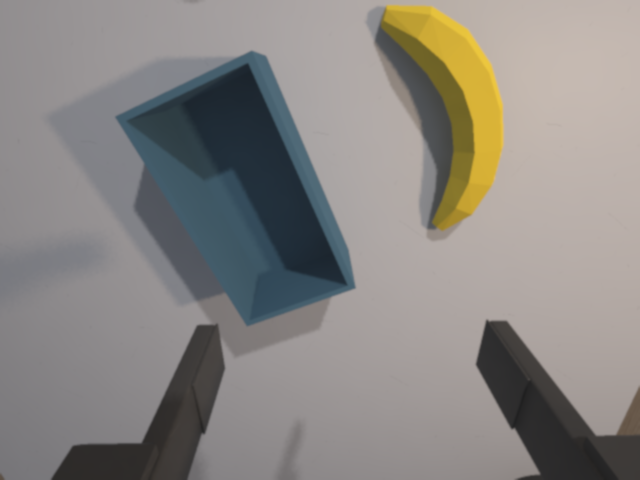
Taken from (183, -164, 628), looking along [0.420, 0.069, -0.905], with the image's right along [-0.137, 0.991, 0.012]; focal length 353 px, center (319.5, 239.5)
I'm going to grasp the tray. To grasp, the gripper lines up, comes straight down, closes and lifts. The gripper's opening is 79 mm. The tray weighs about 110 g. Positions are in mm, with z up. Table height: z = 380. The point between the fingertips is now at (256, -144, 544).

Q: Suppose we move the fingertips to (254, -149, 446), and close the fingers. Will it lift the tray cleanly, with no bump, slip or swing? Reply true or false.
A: false

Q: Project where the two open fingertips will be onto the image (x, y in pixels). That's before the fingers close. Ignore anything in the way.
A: (255, 218) and (397, 216)
